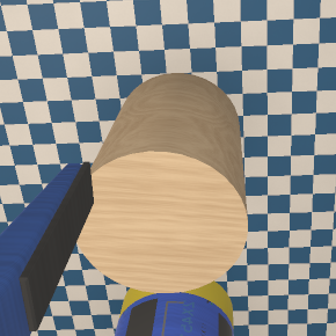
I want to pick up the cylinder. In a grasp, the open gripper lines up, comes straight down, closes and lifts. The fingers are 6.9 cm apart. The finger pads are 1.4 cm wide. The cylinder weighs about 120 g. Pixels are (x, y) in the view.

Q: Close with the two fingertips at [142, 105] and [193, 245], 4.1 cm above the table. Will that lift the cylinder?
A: Yes.
